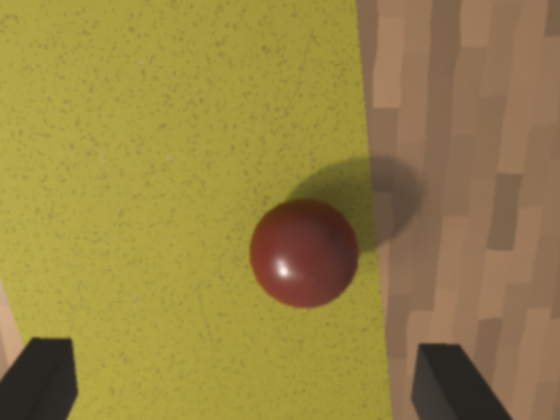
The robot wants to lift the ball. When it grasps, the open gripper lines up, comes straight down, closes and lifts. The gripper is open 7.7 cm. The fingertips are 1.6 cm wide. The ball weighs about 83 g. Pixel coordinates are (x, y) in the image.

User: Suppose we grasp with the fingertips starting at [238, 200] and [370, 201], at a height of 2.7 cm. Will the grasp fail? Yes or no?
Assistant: Yes
